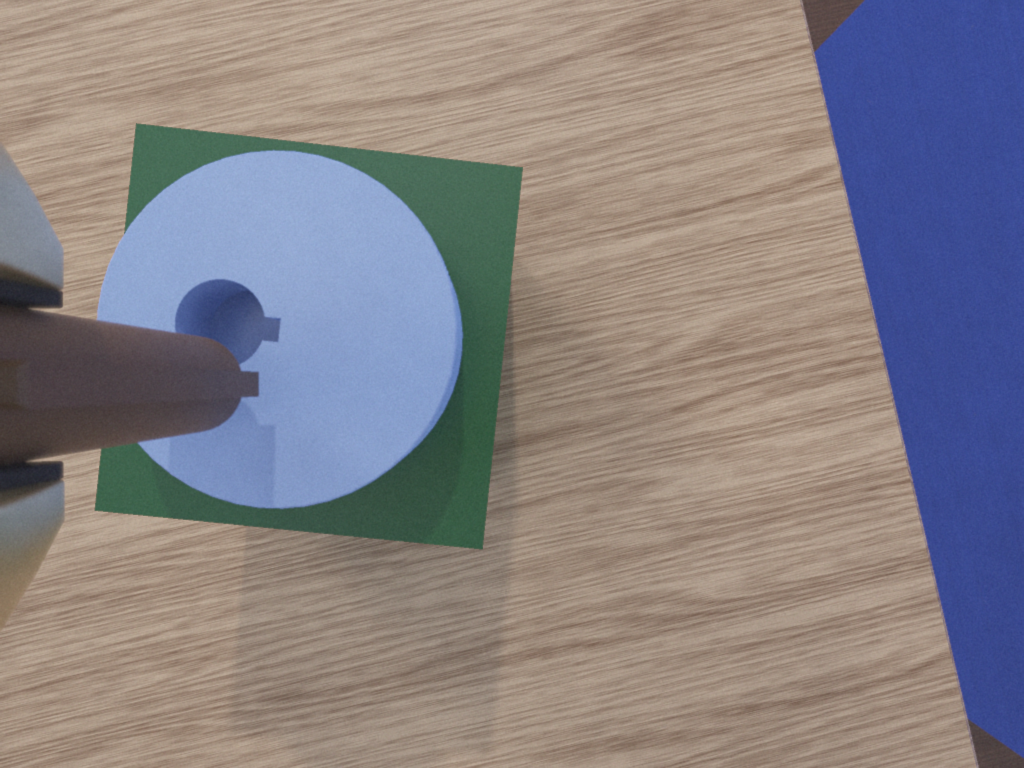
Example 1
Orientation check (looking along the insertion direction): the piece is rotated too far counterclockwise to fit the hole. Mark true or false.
True
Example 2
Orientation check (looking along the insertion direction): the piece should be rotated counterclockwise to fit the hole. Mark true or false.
False
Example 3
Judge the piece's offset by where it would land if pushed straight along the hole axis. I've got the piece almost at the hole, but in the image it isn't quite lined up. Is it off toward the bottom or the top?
bottom
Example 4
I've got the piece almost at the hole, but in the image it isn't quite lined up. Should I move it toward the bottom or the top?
top
